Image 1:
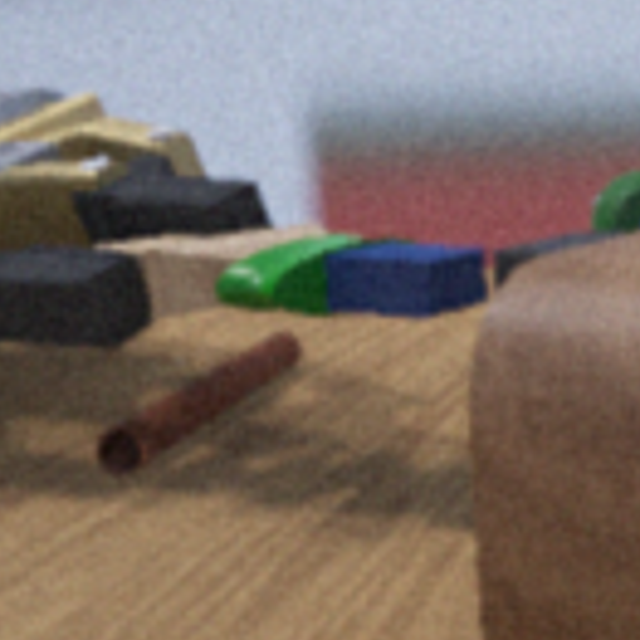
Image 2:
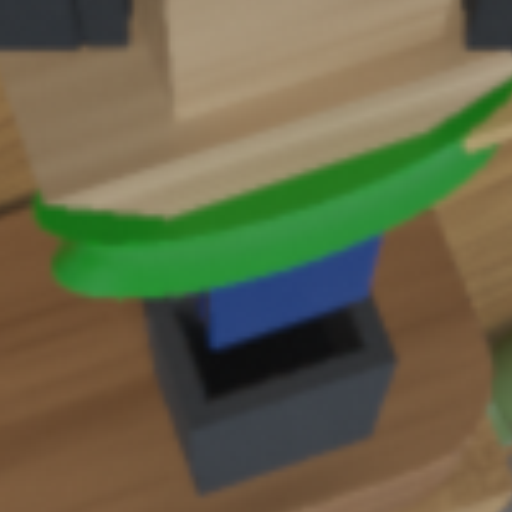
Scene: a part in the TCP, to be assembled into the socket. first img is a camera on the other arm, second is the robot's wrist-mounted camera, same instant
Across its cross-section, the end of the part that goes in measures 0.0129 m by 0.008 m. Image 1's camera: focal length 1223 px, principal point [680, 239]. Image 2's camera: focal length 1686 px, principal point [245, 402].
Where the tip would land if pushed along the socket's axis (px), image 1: [539, 288]
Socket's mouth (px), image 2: [267, 321]
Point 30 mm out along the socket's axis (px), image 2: [275, 195]
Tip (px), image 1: [458, 283]
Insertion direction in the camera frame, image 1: [0.87, 0.04, -0.49]
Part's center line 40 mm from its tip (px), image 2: [288, 54]
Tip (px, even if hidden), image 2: [273, 280]
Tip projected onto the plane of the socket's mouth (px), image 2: [269, 329]
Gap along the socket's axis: 13.4 mm
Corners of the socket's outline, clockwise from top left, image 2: [171, 298], [326, 246], [364, 344], [207, 398]
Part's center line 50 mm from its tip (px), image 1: [206, 265]
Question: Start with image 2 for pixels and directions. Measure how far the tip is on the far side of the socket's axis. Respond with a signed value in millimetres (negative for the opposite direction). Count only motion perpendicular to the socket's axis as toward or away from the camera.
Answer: -0.6
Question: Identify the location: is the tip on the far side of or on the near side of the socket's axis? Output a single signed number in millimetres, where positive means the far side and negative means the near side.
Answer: -0.6
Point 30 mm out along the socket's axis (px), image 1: [367, 281]
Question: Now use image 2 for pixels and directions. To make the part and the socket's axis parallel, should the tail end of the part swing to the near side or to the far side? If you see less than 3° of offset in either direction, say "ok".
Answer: ok
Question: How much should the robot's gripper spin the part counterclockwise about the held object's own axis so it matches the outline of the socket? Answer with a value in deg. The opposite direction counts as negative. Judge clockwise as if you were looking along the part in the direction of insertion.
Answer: 0
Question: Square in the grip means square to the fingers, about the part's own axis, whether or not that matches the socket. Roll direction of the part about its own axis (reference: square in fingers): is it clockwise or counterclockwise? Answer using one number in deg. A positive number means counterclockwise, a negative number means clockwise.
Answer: 20
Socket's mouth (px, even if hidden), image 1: [539, 293]
